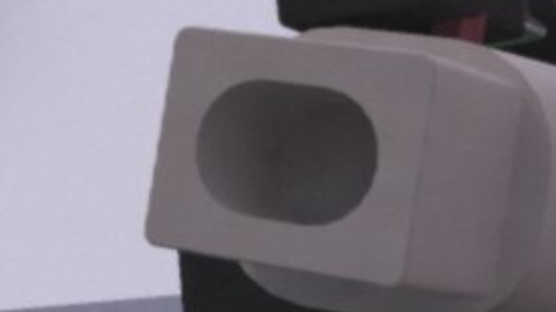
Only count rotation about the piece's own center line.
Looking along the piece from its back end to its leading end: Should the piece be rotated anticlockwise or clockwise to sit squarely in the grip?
Clockwise
